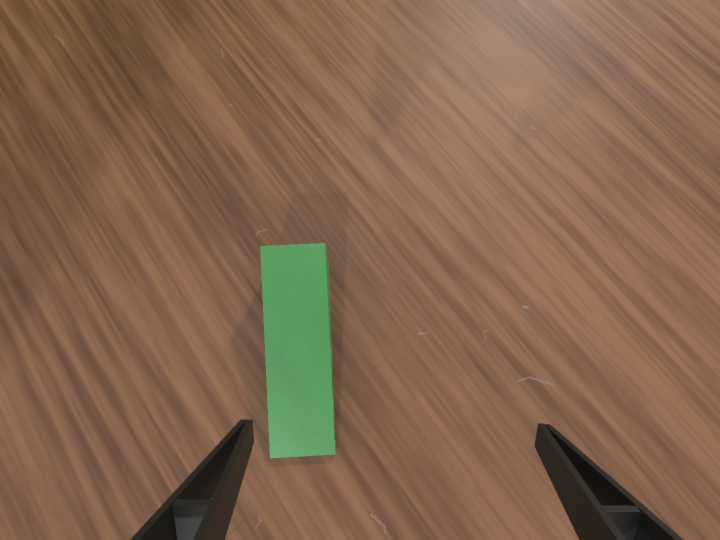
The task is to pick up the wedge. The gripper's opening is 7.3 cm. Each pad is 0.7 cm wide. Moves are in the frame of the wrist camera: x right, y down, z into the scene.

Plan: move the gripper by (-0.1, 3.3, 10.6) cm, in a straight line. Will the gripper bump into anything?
Yes
